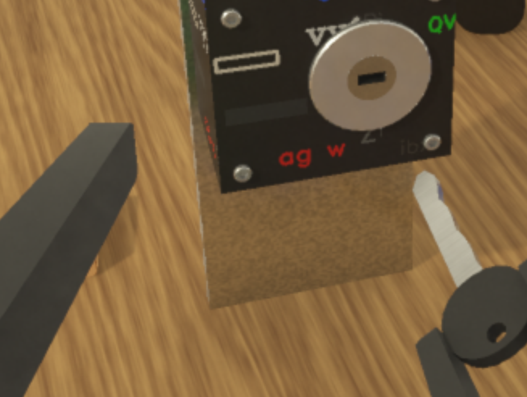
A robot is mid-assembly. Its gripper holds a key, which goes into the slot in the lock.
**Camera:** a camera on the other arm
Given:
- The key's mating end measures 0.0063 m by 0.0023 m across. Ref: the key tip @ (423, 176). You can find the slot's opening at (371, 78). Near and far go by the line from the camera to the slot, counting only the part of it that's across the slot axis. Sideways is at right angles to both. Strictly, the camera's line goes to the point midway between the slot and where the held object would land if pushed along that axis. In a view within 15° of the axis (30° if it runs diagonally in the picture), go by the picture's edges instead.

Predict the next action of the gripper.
Turn the key 34 degrees clockwise, as seen from its rear end. Then push it straight in.
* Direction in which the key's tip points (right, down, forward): [-0.30, -0.49, 0.82]
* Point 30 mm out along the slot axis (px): (407, 146)
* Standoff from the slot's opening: 41.4 mm
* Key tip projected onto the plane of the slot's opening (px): (372, 79)
